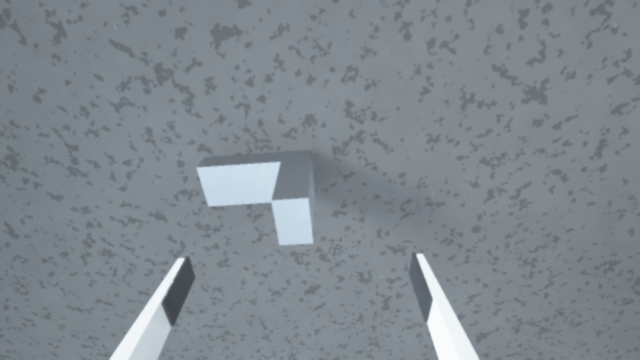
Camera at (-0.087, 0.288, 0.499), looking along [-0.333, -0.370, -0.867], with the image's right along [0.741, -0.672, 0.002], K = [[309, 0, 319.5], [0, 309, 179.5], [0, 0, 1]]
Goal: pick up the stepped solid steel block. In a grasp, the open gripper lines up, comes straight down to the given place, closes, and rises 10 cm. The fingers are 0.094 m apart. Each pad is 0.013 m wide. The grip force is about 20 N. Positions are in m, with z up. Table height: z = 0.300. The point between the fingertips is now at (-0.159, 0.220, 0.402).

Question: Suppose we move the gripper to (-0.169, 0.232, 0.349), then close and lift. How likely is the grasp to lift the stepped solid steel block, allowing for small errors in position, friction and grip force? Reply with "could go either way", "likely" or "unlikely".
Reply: likely

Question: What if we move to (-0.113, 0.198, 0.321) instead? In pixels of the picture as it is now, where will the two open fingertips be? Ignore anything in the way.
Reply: (309, 155) and (458, 152)

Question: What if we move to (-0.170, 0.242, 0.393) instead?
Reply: (143, 239) and (355, 236)
